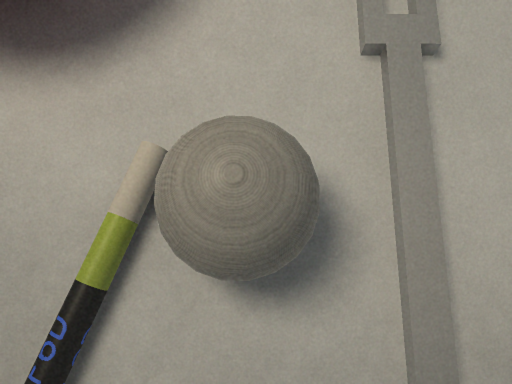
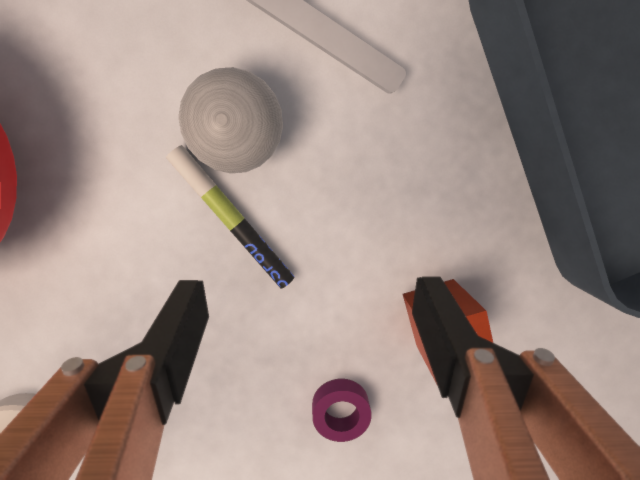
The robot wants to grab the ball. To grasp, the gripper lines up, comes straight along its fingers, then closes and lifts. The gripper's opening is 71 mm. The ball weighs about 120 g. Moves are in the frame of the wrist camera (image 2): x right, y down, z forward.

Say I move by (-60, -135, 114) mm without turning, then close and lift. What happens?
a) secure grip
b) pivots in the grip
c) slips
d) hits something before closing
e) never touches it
e

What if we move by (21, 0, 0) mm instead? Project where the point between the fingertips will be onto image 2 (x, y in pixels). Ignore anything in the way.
(371, 297)

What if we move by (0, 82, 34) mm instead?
(312, 476)

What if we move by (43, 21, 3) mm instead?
(435, 357)

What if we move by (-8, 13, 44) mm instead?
(296, 310)

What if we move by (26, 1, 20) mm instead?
(378, 291)

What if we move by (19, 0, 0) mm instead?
(365, 297)

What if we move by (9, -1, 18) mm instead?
(335, 288)

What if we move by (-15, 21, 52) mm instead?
(281, 324)
